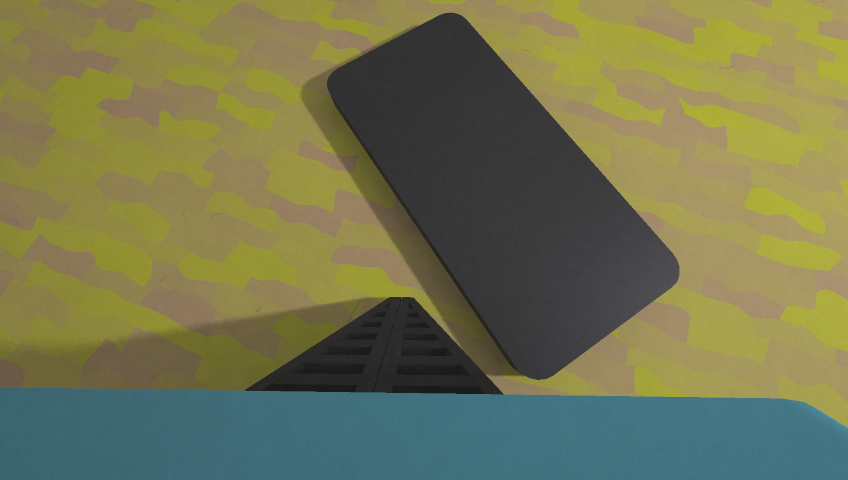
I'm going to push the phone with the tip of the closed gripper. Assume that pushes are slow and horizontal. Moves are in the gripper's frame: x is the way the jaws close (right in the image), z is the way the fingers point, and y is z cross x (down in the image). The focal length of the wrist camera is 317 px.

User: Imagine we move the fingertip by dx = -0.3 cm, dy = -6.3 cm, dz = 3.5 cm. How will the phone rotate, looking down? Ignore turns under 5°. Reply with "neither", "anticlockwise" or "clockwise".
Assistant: clockwise
